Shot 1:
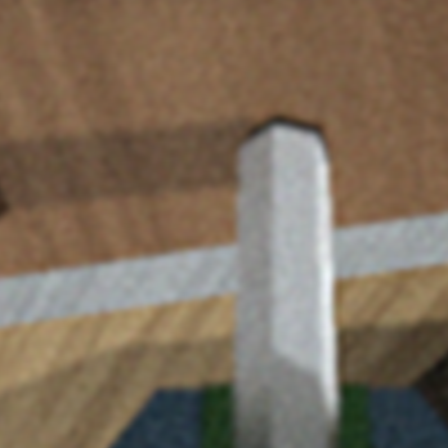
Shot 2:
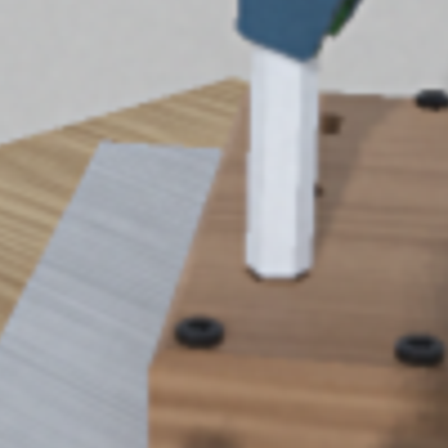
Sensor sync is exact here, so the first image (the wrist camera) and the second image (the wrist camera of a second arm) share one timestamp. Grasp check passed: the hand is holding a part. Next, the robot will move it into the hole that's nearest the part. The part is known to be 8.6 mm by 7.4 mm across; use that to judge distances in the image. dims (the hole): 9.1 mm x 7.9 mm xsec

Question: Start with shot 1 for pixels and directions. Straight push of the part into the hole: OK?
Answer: Yes. It's lined up and straight, so slide it straight in.
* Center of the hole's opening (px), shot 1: (284, 150)
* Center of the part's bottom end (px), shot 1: (283, 157)
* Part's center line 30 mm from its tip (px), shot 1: (285, 416)
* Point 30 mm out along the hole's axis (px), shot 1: (287, 403)
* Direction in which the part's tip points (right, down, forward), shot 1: [-0.01, -0.72, 0.70]
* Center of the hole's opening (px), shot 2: (277, 272)
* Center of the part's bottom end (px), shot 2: (278, 264)
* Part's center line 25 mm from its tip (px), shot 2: (285, 84)
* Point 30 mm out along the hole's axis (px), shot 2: (287, 56)
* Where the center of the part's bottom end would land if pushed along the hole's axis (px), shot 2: (278, 272)
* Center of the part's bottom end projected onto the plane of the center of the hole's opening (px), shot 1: (283, 149)
